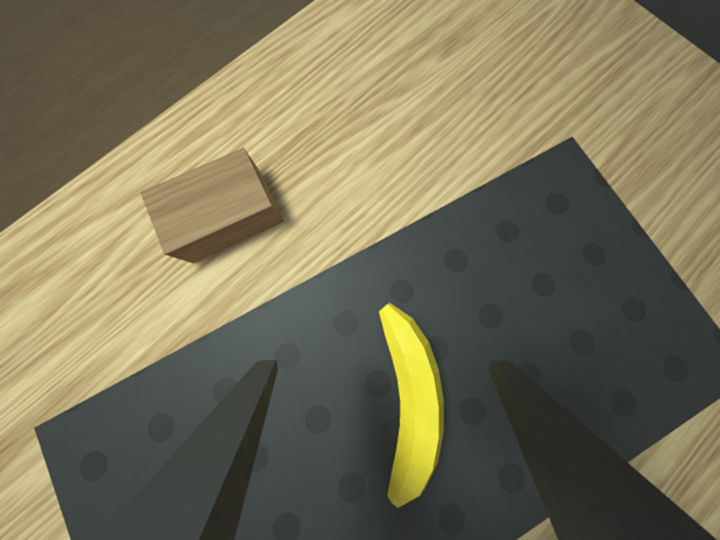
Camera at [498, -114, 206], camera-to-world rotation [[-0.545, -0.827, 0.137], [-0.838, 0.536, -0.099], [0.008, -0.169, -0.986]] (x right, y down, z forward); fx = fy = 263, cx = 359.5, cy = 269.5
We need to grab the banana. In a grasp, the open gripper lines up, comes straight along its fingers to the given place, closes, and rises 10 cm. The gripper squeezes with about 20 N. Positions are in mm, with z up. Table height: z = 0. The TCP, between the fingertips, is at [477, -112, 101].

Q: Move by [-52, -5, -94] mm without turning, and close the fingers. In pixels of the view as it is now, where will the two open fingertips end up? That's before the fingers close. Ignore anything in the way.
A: [360, 400] and [474, 400]

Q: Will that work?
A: Yes.

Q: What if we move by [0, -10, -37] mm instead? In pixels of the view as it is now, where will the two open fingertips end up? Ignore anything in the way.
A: [315, 340] and [470, 340]

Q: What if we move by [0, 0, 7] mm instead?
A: [271, 368] and [500, 368]
